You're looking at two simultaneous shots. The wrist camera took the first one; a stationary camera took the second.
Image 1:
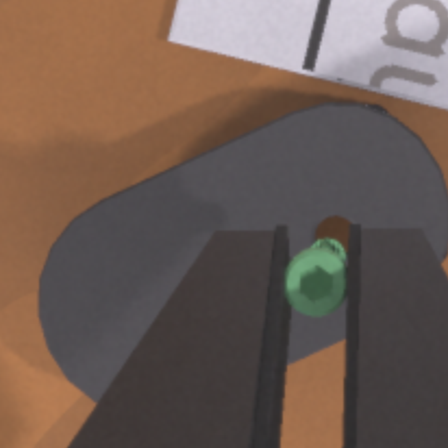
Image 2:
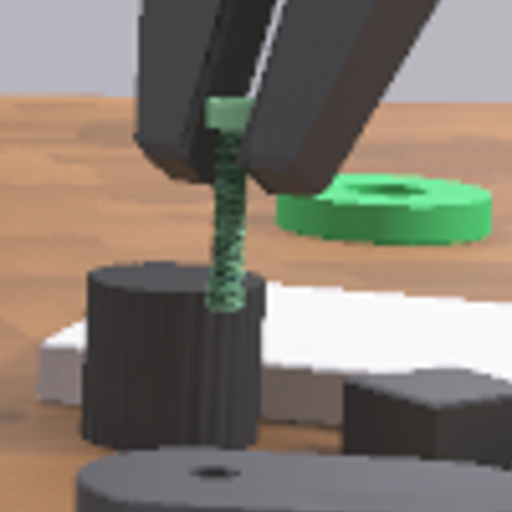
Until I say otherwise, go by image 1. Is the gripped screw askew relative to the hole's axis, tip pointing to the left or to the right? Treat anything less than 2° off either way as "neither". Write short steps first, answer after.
Tip at (327, 255)
20 mm back along its center line: (317, 279)
If it were straight, that would be at (318, 278)
The difference has a component of 0.2 px to the left
At about 10.4 px/mm, that's 0.2 / 10.4 = 0.0 mm
Its tail end leans asin(0.0 / 20) = 0° that way
Answer: neither
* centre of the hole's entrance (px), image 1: (335, 237)
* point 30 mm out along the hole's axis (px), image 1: (323, 265)
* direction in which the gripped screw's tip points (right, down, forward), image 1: [0.05, 0.01, 1.00]
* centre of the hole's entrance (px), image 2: (214, 472)
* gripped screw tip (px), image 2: (224, 307)
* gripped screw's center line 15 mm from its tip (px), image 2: (231, 175)
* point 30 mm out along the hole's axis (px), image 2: (227, 208)
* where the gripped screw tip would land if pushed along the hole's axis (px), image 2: (216, 472)
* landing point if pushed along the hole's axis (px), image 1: (334, 239)
